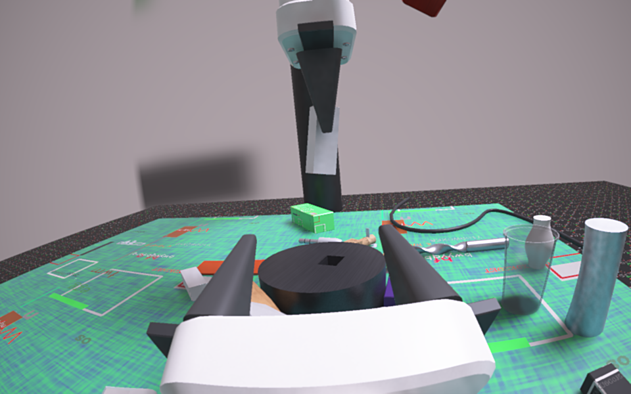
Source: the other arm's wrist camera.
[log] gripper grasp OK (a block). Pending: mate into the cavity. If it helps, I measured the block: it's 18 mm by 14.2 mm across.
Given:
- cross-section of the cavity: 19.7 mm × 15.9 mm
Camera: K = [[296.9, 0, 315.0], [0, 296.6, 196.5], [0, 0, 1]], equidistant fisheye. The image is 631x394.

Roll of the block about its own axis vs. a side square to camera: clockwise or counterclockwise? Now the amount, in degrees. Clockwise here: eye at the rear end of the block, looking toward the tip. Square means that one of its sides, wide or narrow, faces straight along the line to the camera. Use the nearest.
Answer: 25.1° counterclockwise
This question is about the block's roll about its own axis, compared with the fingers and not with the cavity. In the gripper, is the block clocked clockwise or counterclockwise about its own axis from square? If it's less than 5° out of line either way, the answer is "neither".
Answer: Counterclockwise
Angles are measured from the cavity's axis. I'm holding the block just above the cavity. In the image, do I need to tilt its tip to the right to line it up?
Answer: Yes
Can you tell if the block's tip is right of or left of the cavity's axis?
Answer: Left
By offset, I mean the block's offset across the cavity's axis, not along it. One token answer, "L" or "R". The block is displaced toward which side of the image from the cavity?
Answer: L
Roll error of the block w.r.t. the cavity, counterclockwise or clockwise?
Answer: Clockwise
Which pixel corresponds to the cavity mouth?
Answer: [331, 260]
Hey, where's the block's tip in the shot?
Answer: [320, 173]
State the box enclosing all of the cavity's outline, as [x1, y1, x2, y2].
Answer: [317, 255, 345, 266]
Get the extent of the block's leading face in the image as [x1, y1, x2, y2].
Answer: [305, 172, 335, 174]
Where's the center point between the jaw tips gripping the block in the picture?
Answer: [327, 133]
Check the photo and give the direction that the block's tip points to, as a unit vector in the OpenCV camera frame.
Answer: [-0.06, 0.99, 0.08]
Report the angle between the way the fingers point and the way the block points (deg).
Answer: 10.3
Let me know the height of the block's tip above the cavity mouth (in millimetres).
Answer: 69.8
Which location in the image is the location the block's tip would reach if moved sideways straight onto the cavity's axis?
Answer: [323, 173]
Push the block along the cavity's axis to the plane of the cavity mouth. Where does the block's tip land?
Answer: [328, 261]
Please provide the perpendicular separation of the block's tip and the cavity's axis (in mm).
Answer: 3.1
